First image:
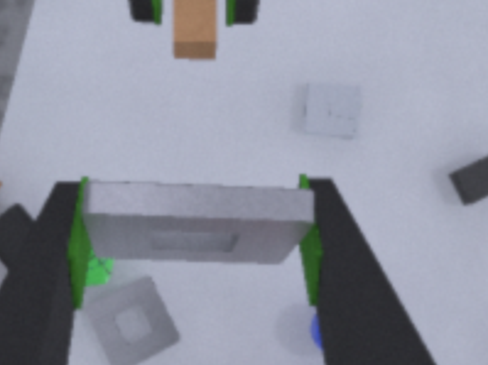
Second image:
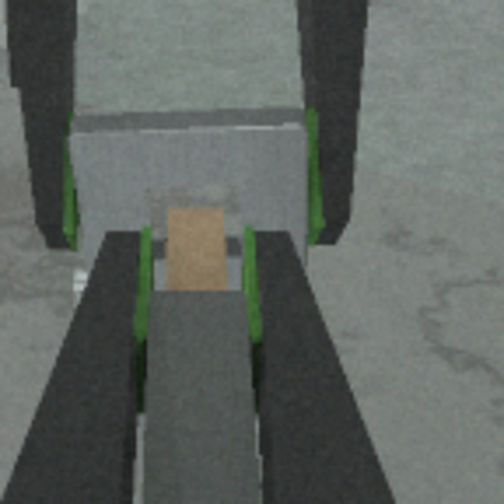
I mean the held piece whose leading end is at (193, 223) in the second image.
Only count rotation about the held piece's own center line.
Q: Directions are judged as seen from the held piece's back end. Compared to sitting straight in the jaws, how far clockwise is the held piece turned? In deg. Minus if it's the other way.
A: +3
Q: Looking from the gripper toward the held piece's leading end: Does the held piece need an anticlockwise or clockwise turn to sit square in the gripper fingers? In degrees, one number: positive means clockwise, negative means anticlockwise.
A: -3
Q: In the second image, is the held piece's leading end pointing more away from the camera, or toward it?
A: toward
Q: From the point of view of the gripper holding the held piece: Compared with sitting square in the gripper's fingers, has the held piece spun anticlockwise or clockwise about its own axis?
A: clockwise
